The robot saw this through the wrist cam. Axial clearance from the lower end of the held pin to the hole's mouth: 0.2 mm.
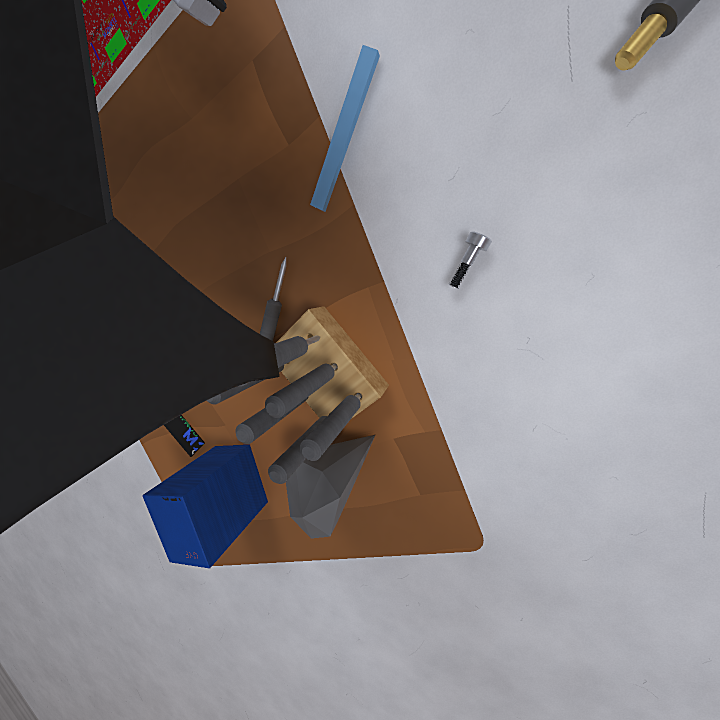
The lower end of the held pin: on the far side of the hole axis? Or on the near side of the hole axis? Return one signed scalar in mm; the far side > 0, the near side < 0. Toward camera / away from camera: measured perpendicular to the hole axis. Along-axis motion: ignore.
-6.3
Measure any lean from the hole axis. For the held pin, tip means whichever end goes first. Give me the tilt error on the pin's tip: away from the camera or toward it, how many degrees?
Away from the camera, 7°
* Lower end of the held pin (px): (319, 337)
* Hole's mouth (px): (309, 337)
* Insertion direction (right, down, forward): [0.32, -0.26, 0.91]
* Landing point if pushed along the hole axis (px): (320, 336)
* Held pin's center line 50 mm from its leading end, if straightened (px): (267, 358)
